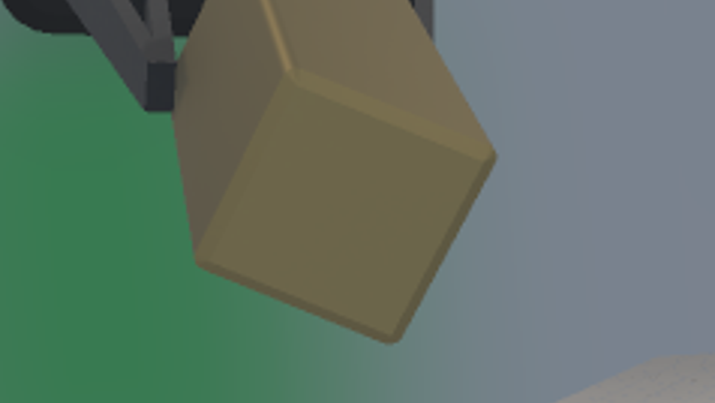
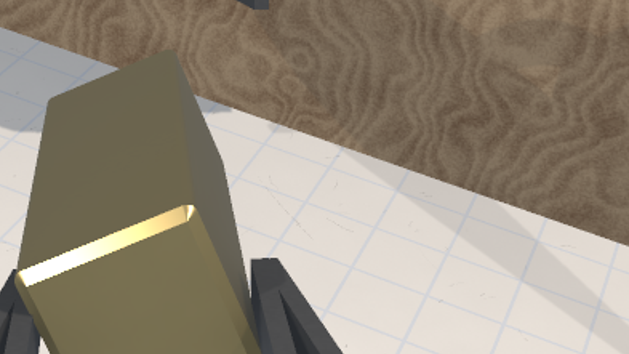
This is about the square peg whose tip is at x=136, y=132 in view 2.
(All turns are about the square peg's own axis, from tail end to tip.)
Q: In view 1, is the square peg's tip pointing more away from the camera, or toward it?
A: Toward
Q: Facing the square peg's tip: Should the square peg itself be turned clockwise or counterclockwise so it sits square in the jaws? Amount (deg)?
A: Counterclockwise, 21.2°
